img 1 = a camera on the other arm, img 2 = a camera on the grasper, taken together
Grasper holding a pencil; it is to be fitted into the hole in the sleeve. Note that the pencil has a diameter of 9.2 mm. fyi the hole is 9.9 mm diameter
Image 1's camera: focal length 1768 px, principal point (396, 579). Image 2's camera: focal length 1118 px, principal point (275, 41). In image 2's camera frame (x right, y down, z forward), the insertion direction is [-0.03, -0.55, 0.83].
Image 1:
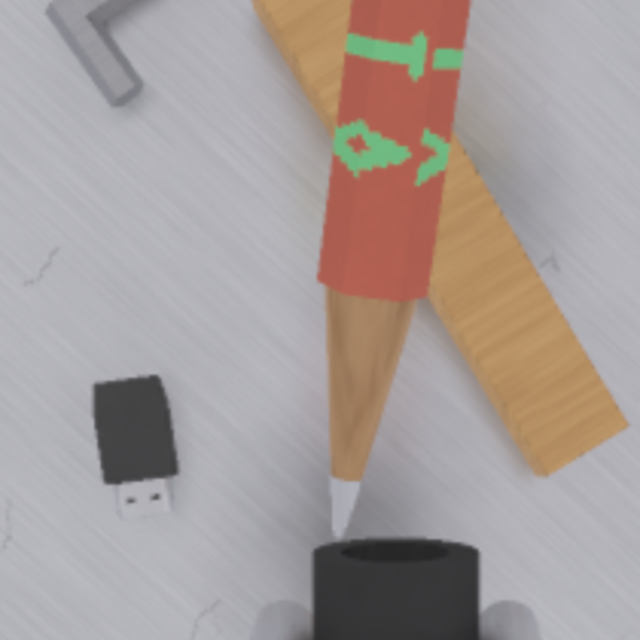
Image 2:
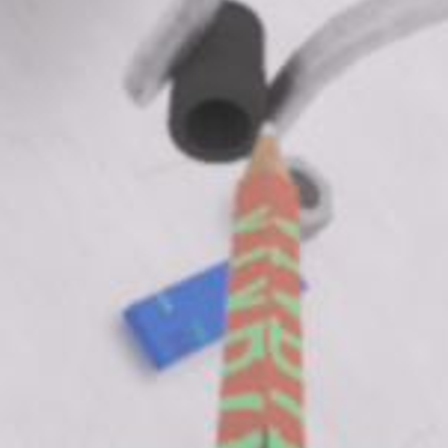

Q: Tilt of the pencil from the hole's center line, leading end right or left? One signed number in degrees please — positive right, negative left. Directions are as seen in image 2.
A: 1.9

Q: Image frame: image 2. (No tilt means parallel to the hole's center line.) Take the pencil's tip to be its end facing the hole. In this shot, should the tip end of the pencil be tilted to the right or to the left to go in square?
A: It should be tilted to the left.

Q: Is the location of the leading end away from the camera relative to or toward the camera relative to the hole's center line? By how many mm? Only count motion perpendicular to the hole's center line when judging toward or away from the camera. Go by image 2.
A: toward, 2.1 mm

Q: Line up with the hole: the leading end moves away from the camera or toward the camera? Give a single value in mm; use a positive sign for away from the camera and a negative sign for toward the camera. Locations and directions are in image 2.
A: 2.1

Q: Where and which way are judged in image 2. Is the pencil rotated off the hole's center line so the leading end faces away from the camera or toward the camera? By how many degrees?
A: away, 11.6 deg

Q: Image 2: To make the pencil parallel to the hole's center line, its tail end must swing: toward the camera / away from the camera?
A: away
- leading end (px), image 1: (338, 535)
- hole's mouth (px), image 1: (396, 552)
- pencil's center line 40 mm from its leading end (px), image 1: (403, 56)
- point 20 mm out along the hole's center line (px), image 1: (396, 327)
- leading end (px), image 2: (267, 124)
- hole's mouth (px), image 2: (217, 125)
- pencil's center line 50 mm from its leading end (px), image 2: (262, 337)
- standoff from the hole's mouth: 2.5 mm
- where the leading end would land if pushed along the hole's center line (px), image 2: (267, 114)
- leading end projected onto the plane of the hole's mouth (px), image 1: (338, 564)

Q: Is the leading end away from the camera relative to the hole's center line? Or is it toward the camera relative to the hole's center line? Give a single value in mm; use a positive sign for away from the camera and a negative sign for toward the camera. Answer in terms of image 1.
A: -5.8
